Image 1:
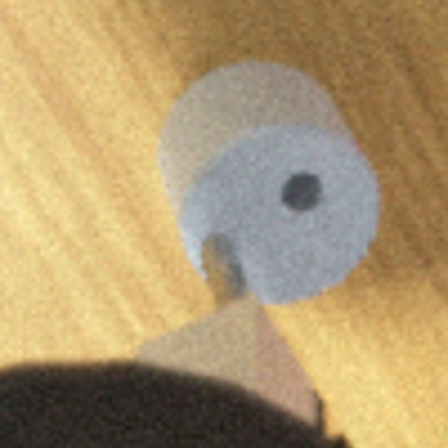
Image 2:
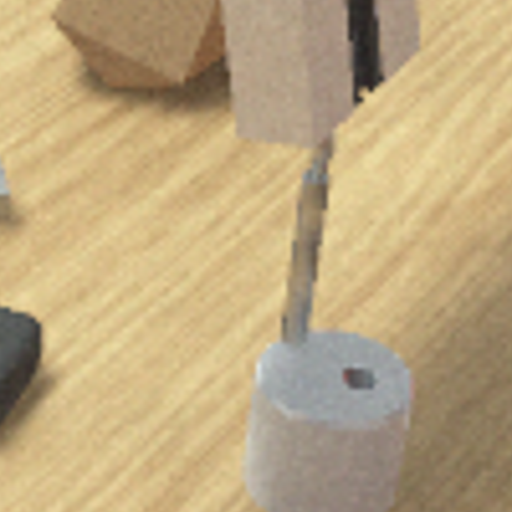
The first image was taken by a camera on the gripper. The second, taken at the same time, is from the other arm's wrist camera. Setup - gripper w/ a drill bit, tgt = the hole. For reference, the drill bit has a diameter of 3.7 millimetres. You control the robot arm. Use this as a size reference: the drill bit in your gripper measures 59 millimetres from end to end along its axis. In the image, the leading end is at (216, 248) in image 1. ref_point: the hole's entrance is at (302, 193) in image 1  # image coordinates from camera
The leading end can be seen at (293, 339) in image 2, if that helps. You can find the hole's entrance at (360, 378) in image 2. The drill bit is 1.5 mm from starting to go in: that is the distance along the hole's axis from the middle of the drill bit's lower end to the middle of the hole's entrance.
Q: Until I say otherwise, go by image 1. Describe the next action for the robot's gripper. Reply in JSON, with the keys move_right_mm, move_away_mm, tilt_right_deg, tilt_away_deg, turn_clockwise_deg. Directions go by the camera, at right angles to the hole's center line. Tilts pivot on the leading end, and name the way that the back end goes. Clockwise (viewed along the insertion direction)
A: {"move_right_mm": 10.5, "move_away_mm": -1.1, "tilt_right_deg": 1, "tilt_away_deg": 1, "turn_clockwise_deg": 0}

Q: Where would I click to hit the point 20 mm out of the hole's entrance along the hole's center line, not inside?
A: (346, 281)

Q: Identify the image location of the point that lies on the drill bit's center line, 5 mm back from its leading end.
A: (223, 270)

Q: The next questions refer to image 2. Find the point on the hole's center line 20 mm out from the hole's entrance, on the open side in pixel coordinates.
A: (381, 257)

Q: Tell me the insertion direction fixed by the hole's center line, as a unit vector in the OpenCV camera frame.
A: [-0.01, 0.78, 0.62]

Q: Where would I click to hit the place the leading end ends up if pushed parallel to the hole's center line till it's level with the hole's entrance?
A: (292, 348)

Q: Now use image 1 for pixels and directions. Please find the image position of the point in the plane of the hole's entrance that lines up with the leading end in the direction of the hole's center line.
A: (214, 242)
